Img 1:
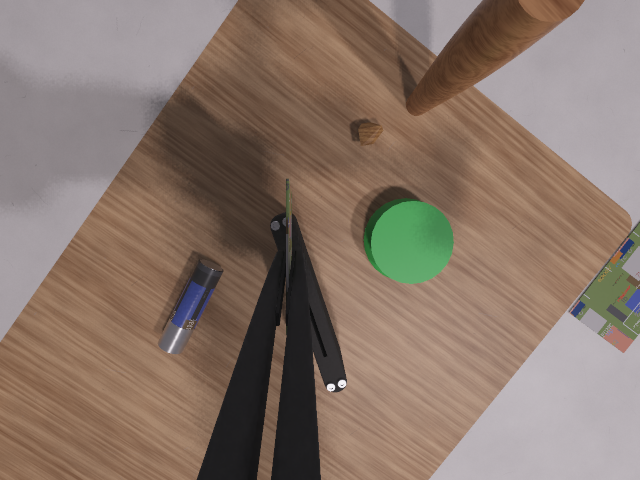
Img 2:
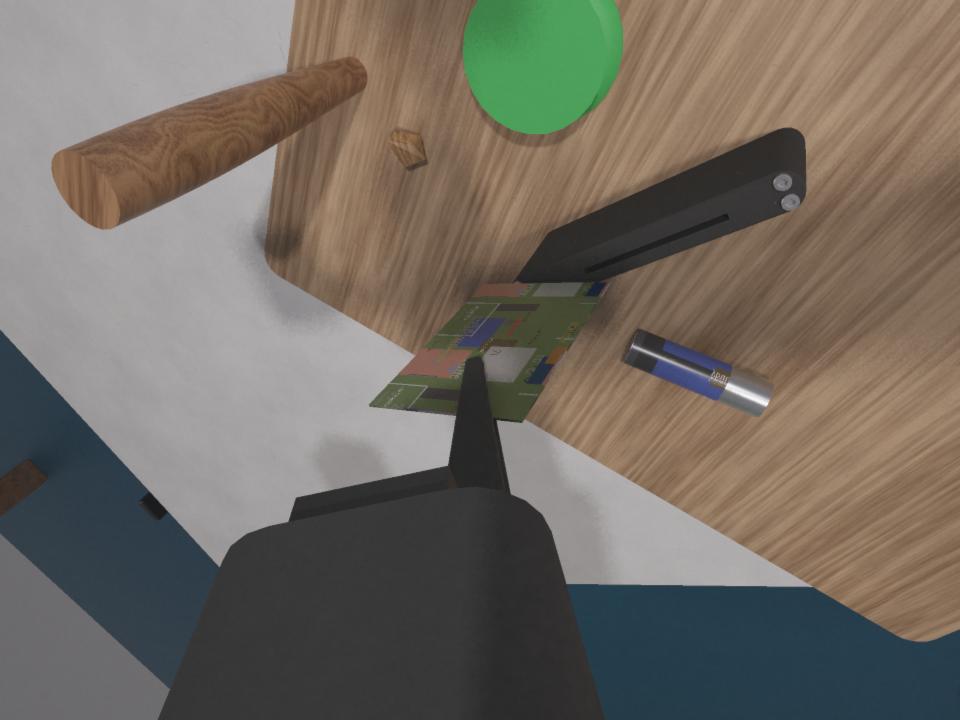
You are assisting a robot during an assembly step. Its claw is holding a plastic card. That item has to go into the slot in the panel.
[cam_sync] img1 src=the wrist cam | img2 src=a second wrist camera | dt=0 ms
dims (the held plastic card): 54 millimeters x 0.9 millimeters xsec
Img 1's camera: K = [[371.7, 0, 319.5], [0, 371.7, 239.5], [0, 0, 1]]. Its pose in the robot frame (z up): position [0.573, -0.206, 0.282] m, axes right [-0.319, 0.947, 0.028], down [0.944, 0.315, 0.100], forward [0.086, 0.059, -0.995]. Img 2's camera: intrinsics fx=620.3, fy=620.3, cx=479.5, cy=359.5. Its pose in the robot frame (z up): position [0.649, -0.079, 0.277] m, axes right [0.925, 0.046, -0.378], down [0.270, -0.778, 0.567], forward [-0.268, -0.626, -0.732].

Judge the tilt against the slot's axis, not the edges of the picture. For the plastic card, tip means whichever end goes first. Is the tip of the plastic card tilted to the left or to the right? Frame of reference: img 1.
The tip is tilted to the left.
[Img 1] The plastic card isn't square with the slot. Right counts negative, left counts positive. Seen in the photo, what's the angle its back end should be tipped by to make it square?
2°
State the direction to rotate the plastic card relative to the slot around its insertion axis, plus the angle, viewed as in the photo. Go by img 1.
counterclockwise, 19°
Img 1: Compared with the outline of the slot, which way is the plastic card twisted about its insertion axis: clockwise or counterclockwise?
It's twisted clockwise.
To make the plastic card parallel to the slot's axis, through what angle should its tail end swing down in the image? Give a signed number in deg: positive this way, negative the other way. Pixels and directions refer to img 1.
3
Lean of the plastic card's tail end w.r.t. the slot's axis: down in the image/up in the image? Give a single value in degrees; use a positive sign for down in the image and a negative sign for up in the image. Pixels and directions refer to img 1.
-3
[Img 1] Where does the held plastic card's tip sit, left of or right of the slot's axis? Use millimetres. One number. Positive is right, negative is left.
-11.3
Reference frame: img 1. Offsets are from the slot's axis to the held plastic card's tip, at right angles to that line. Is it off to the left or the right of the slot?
left
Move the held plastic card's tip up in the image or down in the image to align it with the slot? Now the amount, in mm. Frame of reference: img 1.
down, 42.7 mm
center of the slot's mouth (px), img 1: [311, 314]
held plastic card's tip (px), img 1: [291, 243]
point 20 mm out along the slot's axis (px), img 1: [311, 325]
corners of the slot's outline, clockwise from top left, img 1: [294, 271], [298, 270], [327, 356], [323, 357]
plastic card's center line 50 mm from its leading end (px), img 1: [289, 250]
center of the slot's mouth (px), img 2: [651, 246]
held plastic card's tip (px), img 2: [544, 283]
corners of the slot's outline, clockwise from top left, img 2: [583, 269], [726, 213], [729, 219], [586, 274]
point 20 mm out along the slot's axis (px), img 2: [641, 271]
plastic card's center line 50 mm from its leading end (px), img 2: [490, 349]
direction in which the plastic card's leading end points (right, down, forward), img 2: [0.44, -0.54, 0.72]
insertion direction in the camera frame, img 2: [0.38, -0.57, 0.73]
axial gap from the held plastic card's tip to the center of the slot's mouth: 3.3 mm
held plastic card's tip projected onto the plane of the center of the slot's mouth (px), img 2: [546, 279]
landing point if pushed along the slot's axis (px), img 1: [291, 243]
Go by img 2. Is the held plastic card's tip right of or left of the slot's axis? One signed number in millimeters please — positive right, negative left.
-29.1
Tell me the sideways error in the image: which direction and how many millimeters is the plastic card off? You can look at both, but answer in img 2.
Left, 29.1 mm
